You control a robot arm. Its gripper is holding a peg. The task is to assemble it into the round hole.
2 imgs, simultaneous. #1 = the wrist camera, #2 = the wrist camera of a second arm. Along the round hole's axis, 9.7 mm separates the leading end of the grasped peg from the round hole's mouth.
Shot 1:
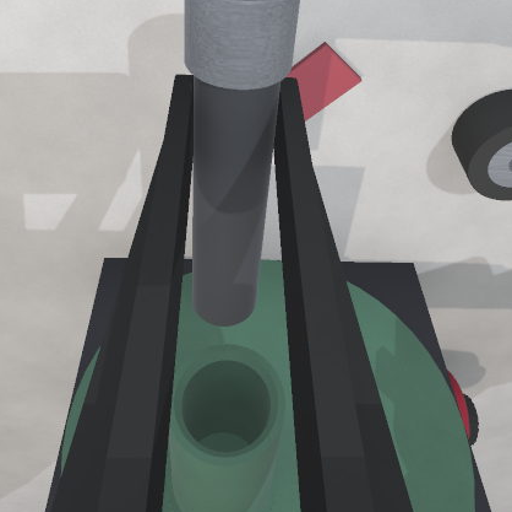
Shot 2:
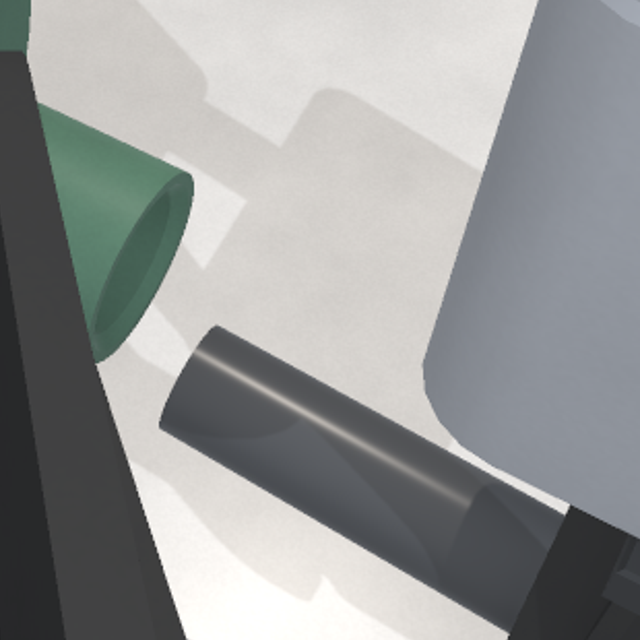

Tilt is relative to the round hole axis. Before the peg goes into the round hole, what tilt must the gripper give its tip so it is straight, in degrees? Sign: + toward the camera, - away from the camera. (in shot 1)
-2°
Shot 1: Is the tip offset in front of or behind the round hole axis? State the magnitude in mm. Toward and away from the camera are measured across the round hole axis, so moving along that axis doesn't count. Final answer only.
25.8 mm behind
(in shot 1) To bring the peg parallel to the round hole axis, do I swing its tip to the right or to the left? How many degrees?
1° right
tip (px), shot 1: (224, 297)
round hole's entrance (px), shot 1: (226, 399)
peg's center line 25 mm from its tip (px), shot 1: (227, 241)
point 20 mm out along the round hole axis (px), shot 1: (228, 361)
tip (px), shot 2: (189, 377)
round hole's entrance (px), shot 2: (142, 268)
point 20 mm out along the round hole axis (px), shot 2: (260, 328)
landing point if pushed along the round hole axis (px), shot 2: (137, 349)
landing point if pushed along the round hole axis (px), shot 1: (223, 316)
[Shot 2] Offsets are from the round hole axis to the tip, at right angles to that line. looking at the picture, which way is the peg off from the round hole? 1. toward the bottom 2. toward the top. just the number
1
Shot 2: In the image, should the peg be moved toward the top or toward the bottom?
Top
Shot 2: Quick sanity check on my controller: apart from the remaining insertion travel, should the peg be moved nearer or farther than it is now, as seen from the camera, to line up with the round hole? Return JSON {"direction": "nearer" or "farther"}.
{"direction": "nearer"}
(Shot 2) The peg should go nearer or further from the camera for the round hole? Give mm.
Nearer, 23.0 mm.
